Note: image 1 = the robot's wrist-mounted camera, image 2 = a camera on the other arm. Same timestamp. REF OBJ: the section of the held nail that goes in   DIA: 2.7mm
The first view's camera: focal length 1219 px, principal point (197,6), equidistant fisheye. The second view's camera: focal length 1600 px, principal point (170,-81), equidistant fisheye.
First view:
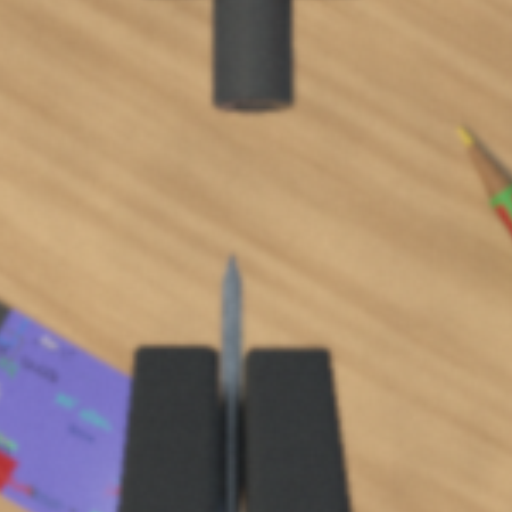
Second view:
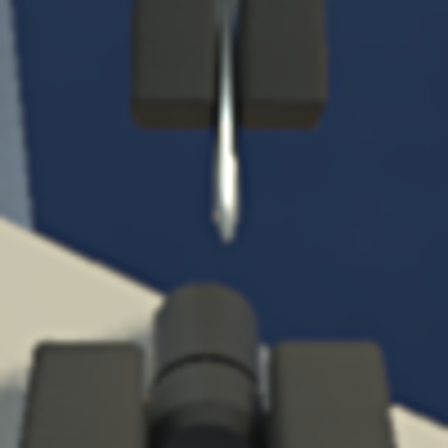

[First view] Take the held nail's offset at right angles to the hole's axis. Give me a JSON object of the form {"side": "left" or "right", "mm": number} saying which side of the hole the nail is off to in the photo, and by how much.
{"side": "left", "mm": 3}
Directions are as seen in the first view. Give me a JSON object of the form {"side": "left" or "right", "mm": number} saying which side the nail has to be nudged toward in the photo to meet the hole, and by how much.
{"side": "right", "mm": 3}
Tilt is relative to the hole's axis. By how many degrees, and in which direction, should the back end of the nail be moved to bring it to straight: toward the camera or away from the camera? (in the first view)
26°, away from the camera
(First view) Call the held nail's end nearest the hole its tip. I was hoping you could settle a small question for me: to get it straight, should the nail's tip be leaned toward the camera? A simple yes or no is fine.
Yes
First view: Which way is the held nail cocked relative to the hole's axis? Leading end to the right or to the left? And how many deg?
0°
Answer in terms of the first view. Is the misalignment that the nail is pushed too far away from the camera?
No
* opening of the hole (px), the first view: (253,107)
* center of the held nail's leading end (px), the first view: (232,254)
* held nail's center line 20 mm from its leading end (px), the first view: (231,404)
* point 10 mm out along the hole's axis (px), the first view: (253,186)
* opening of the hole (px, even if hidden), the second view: (203,329)
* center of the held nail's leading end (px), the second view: (227,240)
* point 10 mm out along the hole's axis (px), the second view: (203,284)
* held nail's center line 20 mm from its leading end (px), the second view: (226,108)
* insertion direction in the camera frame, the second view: [-0.01, 0.23, -0.97]
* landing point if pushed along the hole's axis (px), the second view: (231,319)
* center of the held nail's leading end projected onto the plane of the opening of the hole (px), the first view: (232,105)
